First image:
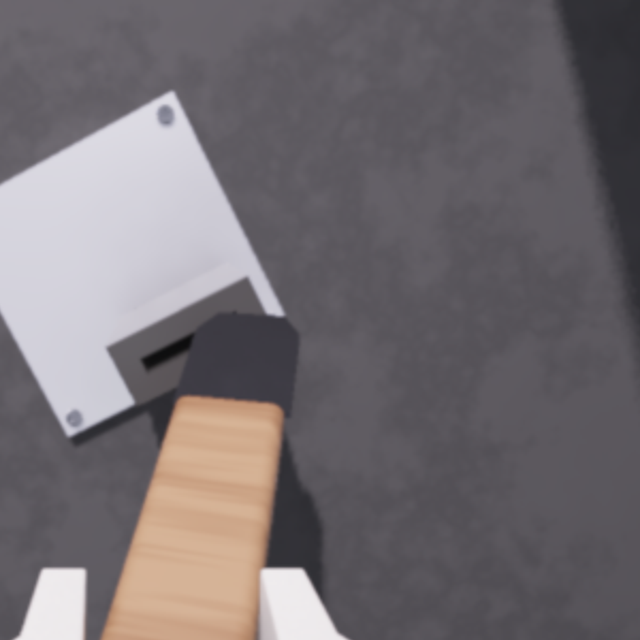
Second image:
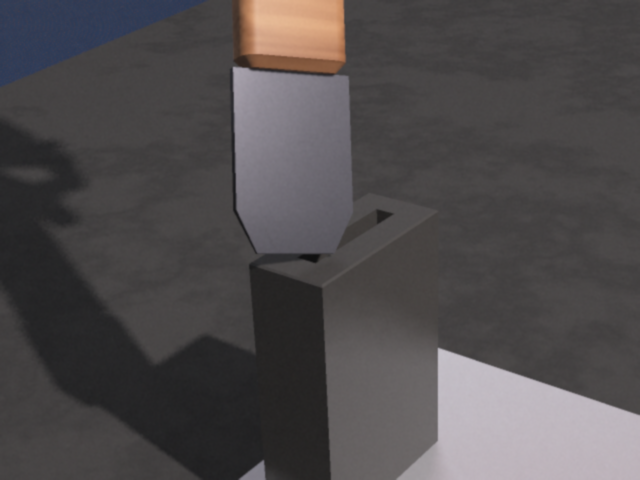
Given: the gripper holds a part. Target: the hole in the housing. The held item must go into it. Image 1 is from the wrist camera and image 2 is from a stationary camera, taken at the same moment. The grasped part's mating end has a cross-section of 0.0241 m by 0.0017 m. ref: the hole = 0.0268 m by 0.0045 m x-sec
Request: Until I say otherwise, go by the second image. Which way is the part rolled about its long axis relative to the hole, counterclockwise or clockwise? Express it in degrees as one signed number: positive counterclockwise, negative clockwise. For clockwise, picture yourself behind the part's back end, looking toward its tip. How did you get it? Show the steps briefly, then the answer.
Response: Across its tip, its midline runs from (256, 253) to (333, 253)
Matched to the hole, that would run from (267, 252) to (321, 255)
So it's rolled about 26° clockwise
Answer: -26

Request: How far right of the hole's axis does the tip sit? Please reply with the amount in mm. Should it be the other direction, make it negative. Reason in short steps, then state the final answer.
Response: Tip at (295, 253), hole at (347, 234)
Gap along the axis ≈ 2.6 mm
Pushed straight in, it lands at (296, 266)
Its miss has a component of 52.5 px left
Scale that way ≈ 5.16 px/mm
Offset = 52.5 / 5.16 = 10.2 mm
Answer: -10.2

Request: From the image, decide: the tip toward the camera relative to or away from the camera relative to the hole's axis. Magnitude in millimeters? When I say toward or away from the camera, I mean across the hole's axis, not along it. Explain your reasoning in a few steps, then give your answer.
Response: Tip at (295, 253), hole at (347, 234)
Gap along the axis ≈ 2.6 mm
Pushed straight in, it lands at (296, 266)
Its miss has a component of 28.7 px toward the camera
Scale that way ≈ 2.27 px/mm
Offset = 28.7 / 2.27 = 12.6 mm
Answer: Toward, 12.6 mm

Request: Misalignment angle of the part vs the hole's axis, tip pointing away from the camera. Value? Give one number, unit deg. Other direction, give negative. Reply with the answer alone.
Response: -30

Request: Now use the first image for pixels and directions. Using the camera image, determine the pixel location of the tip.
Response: (251, 315)

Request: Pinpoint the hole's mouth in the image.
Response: (191, 342)

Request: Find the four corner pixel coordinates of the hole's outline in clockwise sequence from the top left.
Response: (139, 358), (235, 310), (243, 326), (147, 374)

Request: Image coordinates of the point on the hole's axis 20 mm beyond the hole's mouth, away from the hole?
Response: (194, 358)

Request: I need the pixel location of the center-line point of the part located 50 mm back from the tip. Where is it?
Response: (218, 463)

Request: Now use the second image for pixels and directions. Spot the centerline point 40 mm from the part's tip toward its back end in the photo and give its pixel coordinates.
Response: (289, 44)

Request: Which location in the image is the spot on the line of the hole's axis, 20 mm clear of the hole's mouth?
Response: (344, 140)

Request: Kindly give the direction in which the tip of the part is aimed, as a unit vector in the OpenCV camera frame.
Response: [0.03, 1.00, -0.08]

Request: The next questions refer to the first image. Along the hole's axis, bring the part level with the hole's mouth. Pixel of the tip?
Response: (250, 314)
